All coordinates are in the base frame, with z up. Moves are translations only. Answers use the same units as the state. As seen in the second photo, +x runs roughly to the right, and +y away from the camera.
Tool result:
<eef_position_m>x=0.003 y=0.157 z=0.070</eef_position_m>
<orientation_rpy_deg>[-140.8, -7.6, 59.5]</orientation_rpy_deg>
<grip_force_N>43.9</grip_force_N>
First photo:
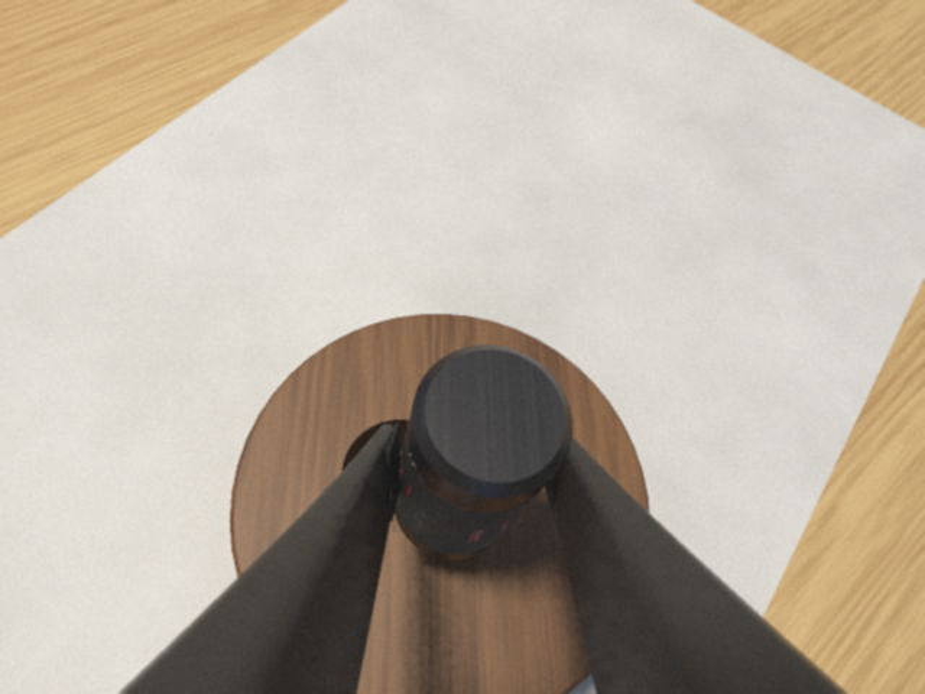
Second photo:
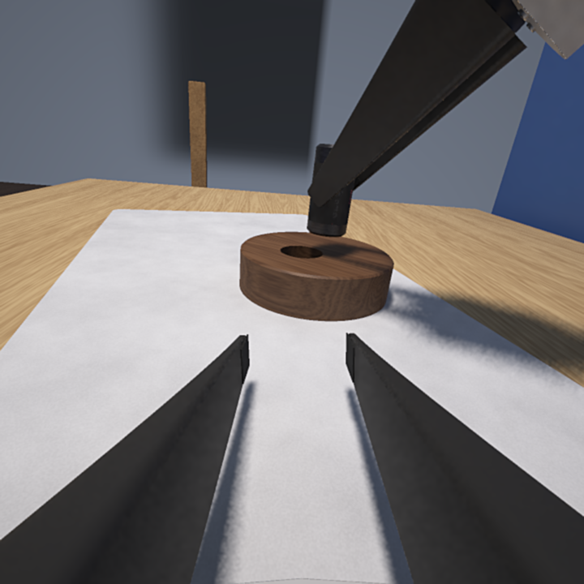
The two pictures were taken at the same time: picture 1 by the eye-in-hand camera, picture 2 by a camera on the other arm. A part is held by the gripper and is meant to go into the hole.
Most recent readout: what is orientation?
[-140.8, -7.6, 59.5]
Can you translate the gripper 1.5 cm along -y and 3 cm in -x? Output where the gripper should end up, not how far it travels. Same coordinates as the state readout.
x=-0.027 y=0.142 z=0.070
